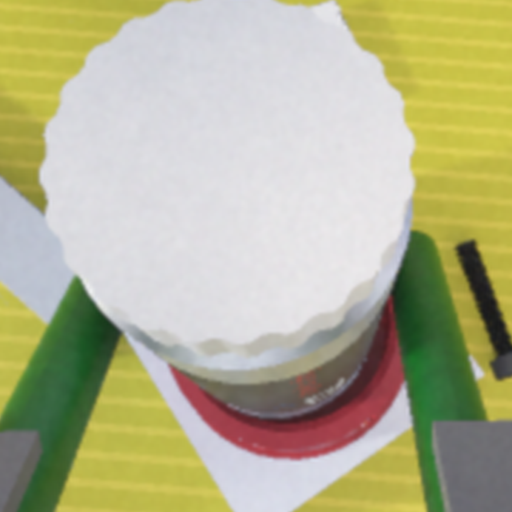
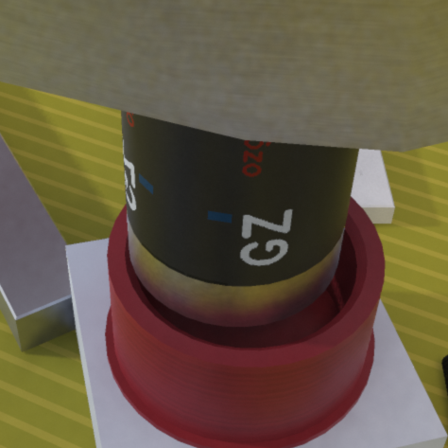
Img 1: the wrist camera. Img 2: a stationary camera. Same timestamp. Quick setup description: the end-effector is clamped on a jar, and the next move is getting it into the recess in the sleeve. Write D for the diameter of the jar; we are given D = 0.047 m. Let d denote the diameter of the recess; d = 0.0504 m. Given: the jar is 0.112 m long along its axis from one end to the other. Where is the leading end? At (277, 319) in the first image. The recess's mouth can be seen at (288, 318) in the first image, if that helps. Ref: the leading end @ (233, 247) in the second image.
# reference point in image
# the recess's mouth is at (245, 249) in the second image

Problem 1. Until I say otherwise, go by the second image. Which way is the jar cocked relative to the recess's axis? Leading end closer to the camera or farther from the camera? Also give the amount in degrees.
0 deg
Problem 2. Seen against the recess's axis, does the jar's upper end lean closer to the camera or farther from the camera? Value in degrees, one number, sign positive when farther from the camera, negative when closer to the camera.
0
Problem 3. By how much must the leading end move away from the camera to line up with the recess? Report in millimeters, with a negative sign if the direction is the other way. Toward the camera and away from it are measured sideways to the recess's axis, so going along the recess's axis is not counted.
-0.3
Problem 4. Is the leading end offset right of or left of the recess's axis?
left
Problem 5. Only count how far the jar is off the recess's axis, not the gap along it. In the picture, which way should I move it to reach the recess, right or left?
right
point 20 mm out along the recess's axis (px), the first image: (285, 302)
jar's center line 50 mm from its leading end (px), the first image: (263, 274)
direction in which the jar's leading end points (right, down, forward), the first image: [-0.02, 0.28, 0.96]
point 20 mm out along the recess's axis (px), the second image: (250, 186)
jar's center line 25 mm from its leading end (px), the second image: (238, 166)
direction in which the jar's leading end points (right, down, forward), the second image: [-0.02, 0.74, 0.68]
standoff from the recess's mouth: 0.1 mm
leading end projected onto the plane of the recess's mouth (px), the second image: (233, 247)
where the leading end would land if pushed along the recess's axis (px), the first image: (277, 320)
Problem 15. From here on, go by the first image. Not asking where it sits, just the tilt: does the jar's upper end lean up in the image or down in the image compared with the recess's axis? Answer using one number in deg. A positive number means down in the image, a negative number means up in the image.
0
